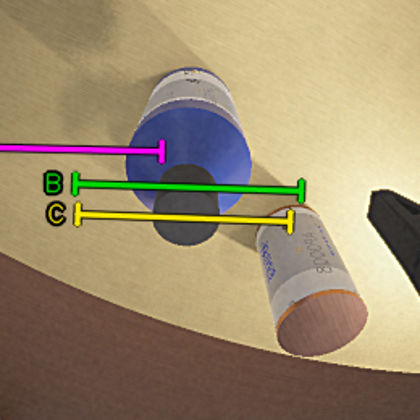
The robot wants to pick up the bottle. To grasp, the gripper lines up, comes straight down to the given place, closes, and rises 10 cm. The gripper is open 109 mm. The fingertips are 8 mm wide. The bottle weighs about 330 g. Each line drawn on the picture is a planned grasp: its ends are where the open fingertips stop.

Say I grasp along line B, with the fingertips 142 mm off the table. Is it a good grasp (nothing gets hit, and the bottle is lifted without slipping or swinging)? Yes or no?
Yes
